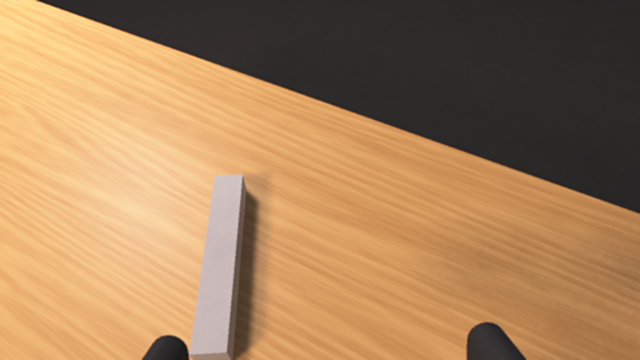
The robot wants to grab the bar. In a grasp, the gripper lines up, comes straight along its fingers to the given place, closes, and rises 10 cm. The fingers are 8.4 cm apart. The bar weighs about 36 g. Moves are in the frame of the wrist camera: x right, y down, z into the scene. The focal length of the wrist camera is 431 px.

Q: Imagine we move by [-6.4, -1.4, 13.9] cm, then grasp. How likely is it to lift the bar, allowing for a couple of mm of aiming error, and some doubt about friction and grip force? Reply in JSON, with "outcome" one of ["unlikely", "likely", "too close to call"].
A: {"outcome": "likely"}

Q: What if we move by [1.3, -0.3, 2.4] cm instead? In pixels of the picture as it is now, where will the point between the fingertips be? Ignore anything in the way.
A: [364, 323]
